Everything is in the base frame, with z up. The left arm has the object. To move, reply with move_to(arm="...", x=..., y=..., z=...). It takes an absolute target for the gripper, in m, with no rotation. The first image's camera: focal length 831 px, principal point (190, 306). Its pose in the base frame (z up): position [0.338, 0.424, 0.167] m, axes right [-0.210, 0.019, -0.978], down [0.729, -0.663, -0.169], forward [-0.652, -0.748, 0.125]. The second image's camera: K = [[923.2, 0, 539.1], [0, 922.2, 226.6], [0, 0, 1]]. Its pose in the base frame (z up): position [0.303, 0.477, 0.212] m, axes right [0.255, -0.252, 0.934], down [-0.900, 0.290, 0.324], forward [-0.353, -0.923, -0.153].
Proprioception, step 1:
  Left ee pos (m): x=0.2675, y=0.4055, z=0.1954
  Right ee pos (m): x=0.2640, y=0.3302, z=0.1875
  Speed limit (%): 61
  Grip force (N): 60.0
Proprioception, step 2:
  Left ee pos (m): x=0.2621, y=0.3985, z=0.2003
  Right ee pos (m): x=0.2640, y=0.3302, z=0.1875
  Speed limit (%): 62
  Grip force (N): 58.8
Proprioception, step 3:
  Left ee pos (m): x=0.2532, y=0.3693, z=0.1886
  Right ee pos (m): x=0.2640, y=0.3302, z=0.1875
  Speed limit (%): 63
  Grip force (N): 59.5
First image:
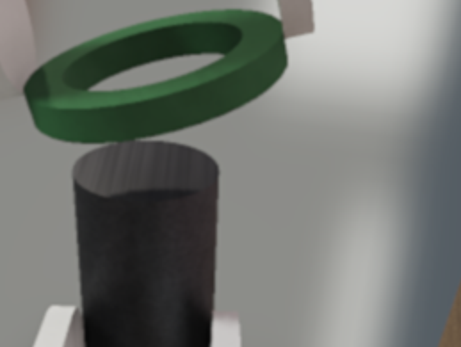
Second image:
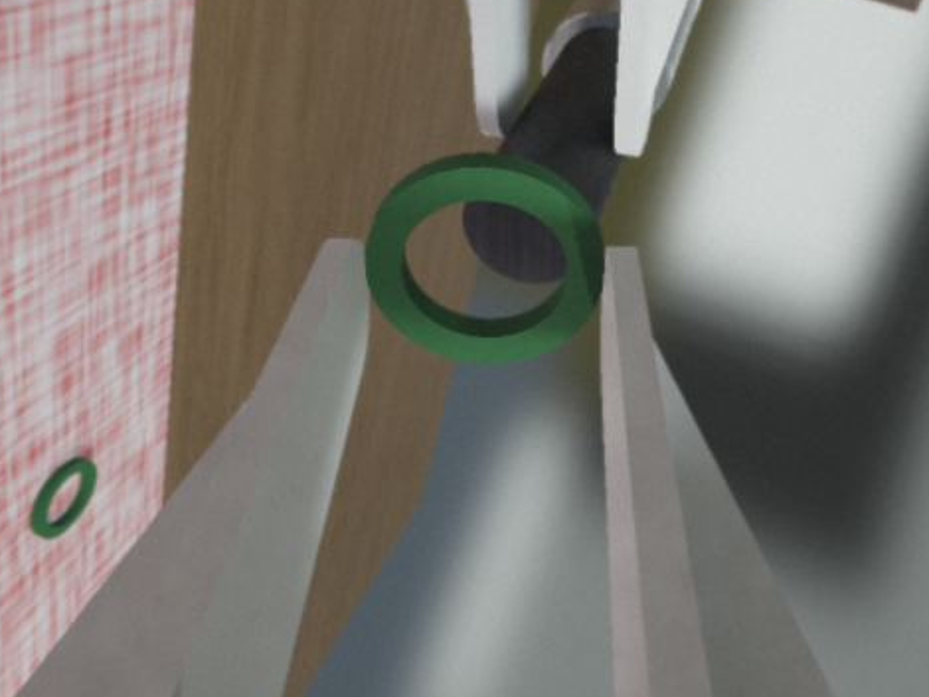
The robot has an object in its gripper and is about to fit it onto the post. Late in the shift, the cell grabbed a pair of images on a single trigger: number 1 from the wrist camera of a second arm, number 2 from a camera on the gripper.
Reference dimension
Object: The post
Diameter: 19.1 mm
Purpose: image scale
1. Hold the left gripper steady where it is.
move_to(arm="left", x=0.2532, y=0.3693, z=0.1886)

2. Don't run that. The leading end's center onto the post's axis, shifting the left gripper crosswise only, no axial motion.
move_to(arm="left", x=0.2506, y=0.3685, z=0.1911)
